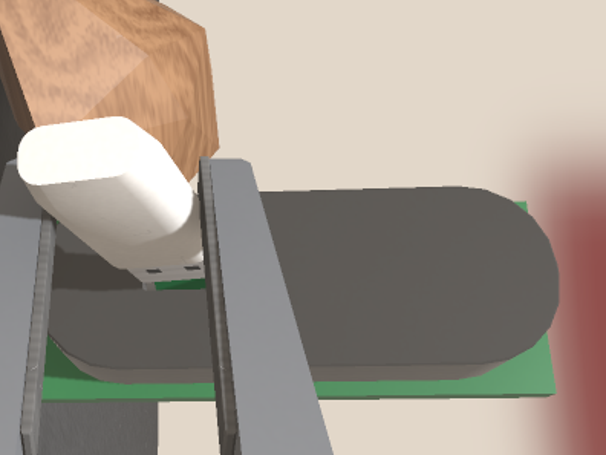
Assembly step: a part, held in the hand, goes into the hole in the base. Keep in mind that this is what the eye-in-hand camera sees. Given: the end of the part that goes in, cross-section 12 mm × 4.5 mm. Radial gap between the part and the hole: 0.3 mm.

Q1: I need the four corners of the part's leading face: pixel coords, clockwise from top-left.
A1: [141, 252], [225, 245], [226, 276], [141, 283]
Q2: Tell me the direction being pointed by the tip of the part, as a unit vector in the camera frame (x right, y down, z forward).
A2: [0.30, 0.32, 0.90]
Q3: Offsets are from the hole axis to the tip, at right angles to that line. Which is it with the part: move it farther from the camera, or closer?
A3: Move it farther from the camera, 1.1 mm.
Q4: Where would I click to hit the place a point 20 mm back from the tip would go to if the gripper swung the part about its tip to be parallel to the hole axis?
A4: [178, 218]
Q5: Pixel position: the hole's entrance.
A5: [184, 272]
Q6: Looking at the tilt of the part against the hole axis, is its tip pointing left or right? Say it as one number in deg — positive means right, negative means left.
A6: 12.5
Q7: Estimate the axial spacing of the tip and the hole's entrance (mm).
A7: 8.3
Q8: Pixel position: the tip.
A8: [183, 264]
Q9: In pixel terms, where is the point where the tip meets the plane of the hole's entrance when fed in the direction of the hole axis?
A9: [184, 279]
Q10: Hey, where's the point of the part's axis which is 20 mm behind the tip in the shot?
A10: [142, 220]
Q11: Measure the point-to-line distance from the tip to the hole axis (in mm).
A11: 1.1
